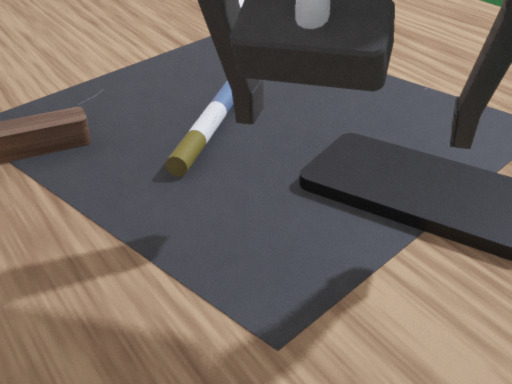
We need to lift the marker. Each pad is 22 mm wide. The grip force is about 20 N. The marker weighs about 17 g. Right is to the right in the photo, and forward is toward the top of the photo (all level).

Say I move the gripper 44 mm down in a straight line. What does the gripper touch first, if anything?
Nothing
